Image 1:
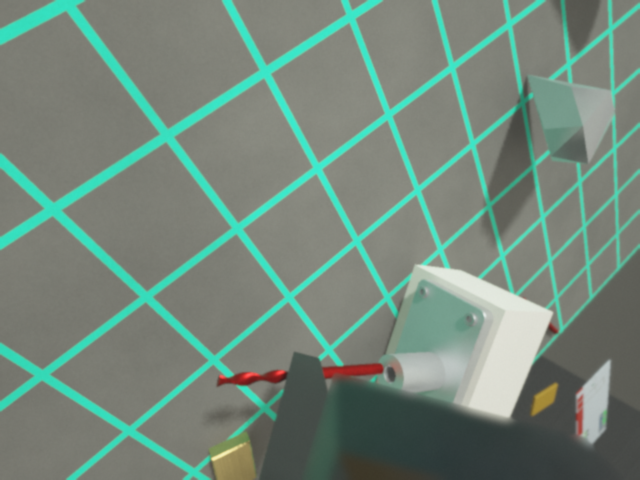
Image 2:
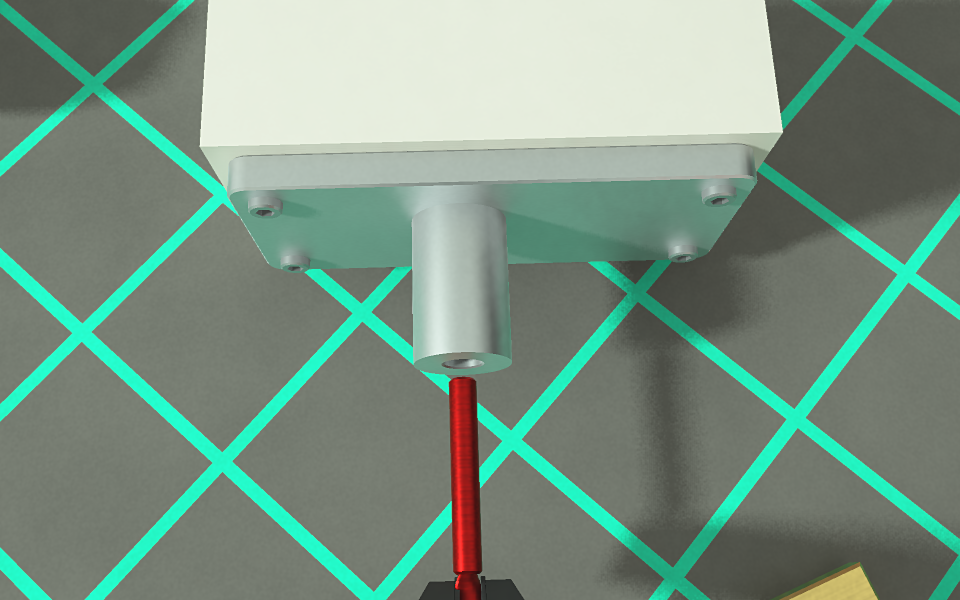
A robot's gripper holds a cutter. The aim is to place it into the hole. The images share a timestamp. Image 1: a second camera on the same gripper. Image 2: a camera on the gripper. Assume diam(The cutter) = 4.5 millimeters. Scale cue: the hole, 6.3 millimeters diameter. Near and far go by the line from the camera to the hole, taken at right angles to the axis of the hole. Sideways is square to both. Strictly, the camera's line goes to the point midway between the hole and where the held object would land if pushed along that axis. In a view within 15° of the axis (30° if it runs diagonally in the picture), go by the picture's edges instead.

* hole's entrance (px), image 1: (389, 374)
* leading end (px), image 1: (380, 368)
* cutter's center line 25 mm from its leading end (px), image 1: (330, 372)
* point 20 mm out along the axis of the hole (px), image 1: (350, 378)
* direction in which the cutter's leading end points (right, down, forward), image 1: [0.84, 0.13, 0.52]
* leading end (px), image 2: (462, 379)
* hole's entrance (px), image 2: (462, 364)
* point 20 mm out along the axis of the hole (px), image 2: (466, 491)
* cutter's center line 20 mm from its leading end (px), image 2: (465, 504)
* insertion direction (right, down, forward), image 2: [-0.03, -0.96, 0.29]
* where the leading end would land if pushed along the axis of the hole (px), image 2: (462, 369)
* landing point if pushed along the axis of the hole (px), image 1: (383, 368)
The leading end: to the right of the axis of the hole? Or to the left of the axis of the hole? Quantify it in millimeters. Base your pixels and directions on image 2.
left, 0.1 mm
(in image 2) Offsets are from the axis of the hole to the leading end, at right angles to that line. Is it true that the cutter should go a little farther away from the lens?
No
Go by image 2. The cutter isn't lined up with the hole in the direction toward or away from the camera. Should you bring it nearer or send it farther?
Nearer
